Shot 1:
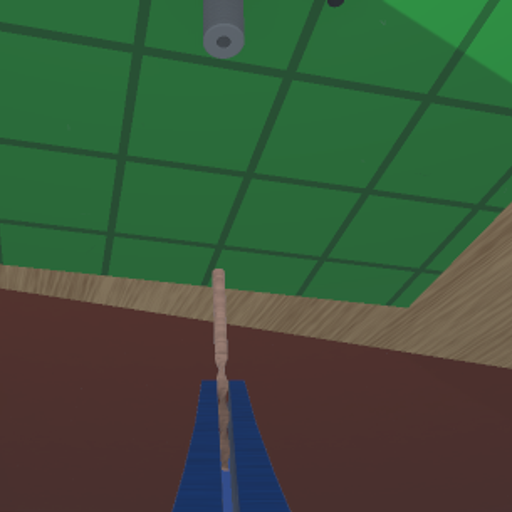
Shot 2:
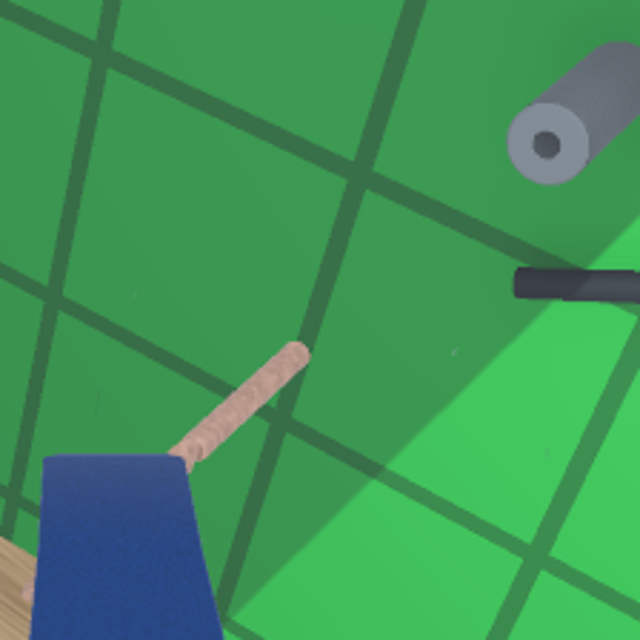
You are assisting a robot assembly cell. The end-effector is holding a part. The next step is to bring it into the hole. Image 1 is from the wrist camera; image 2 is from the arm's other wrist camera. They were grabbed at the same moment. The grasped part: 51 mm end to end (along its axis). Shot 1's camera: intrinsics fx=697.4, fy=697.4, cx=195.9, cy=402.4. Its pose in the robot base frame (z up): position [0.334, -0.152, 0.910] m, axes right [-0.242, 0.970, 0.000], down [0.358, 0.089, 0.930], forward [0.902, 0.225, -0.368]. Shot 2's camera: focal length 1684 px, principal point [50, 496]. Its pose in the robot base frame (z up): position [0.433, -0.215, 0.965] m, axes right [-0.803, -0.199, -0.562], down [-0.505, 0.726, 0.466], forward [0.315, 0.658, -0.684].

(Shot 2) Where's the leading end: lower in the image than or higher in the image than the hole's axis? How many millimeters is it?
Higher, 2.4 mm

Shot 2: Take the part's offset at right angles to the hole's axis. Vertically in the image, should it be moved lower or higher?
Lower
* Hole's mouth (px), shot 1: [223, 42]
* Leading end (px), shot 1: [218, 270]
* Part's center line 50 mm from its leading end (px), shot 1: [224, 465]
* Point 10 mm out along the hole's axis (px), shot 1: [224, 68]
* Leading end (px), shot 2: [298, 352]
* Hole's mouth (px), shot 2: [546, 145]
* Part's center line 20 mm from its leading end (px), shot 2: [207, 436]
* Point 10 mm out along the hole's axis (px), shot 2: [519, 169]
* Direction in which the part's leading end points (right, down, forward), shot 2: [0.56, -0.48, 0.67]
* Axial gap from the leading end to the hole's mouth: 76.5 mm
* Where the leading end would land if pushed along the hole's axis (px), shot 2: [549, 129]
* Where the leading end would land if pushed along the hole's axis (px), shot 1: [215, 42]
